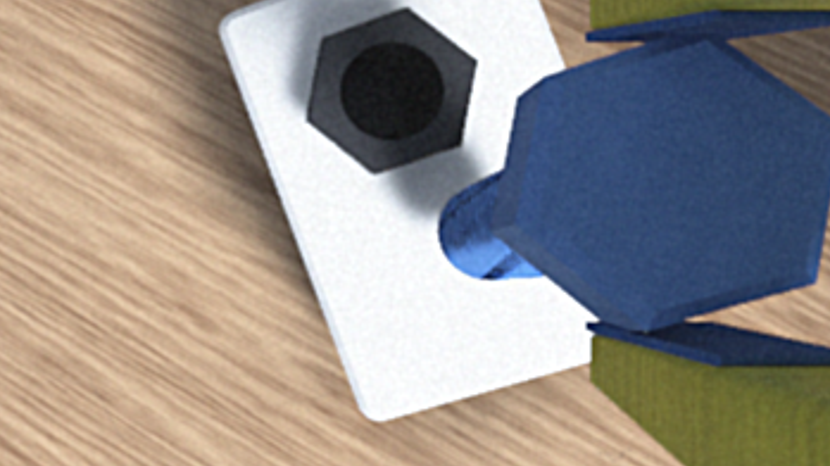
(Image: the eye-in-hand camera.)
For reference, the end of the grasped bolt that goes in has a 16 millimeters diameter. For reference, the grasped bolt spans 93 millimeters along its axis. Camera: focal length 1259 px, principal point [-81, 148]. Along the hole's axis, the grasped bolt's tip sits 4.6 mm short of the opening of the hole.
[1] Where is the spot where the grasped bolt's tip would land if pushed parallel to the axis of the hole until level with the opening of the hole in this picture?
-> [482, 231]
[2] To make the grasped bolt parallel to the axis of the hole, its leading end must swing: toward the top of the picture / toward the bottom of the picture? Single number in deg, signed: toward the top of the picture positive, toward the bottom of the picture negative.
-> 7.0
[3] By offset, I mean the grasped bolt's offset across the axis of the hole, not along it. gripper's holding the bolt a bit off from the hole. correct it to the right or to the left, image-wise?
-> to the left
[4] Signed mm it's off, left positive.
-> -14.1 mm
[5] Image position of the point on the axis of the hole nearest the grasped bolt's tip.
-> [394, 89]
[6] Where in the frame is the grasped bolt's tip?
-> [487, 233]
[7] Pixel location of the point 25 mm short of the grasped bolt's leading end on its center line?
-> [520, 223]
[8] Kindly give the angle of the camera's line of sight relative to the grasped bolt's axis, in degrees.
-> 10.5
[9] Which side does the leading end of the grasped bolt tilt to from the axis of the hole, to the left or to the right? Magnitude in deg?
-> 1.0 deg left
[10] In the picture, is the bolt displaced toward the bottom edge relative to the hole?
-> Yes
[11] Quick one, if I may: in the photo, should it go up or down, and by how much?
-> Up, 23.3 mm
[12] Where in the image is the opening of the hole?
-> [391, 91]
